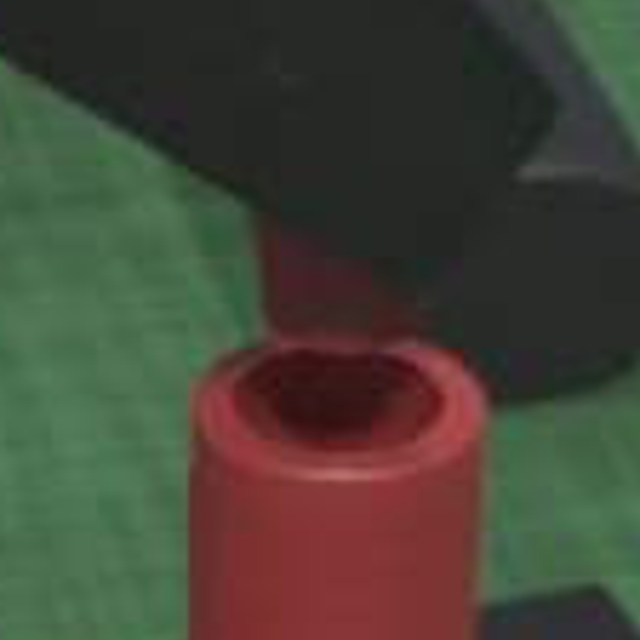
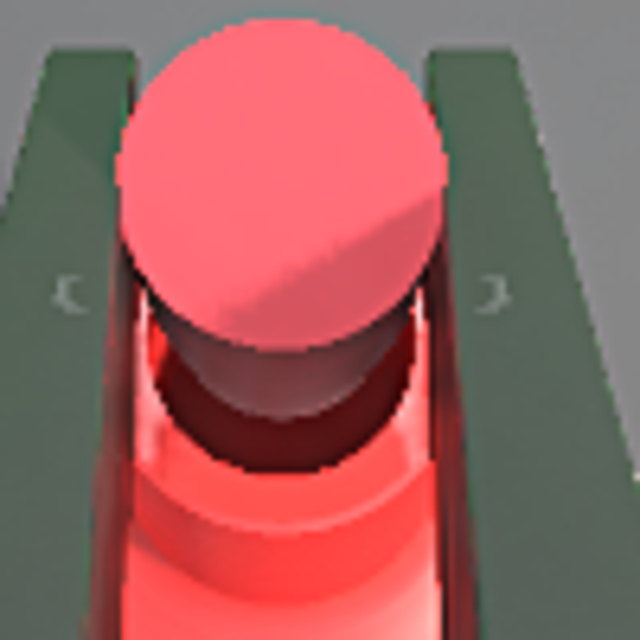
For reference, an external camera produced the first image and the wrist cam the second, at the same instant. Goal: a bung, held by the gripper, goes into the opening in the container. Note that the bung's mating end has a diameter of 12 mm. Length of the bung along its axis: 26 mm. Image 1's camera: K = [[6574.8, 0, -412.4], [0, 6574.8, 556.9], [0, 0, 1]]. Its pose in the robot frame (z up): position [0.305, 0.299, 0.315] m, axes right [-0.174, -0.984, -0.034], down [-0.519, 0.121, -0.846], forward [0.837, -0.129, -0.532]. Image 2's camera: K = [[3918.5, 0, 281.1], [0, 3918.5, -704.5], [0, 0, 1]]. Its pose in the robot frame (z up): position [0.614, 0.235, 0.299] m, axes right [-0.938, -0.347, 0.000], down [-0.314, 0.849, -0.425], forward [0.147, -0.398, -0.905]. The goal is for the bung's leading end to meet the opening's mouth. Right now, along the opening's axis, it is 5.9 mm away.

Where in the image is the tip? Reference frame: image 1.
[343, 312]

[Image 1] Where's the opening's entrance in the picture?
[338, 399]

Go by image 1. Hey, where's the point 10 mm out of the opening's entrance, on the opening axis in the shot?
[342, 251]

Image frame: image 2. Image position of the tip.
[281, 309]

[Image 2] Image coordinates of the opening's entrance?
[281, 337]

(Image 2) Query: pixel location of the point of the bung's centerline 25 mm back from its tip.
[281, 185]

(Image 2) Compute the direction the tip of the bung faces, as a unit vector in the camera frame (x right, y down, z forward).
[0.00, 0.43, 0.91]

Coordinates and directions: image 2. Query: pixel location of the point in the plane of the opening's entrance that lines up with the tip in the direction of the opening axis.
[281, 333]

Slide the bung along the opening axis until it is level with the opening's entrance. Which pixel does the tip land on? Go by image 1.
[340, 398]

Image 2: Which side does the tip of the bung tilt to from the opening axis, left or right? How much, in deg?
0°
